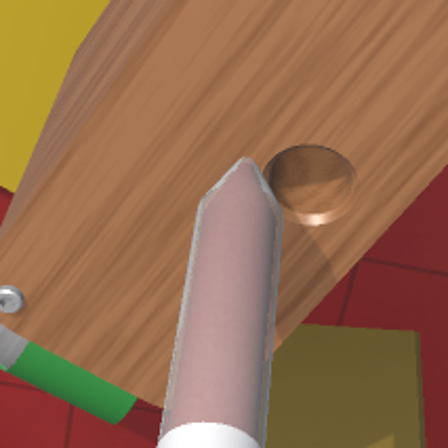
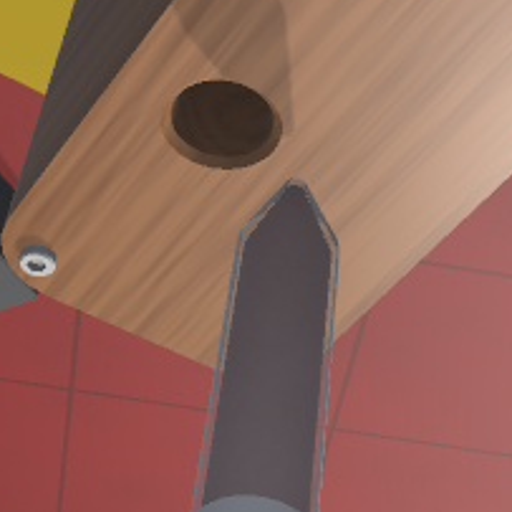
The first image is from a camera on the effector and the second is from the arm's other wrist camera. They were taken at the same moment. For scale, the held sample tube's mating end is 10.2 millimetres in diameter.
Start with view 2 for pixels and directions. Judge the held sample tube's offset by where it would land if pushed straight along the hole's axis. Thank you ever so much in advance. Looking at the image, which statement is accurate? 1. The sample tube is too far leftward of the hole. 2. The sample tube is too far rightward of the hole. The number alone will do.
2
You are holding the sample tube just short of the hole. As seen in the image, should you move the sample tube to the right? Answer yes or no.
No
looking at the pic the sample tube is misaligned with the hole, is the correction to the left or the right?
to the left
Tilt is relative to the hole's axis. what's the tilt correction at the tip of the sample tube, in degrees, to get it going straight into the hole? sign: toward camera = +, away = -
+5°
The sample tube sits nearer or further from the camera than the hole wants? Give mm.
Further, 4.1 mm.
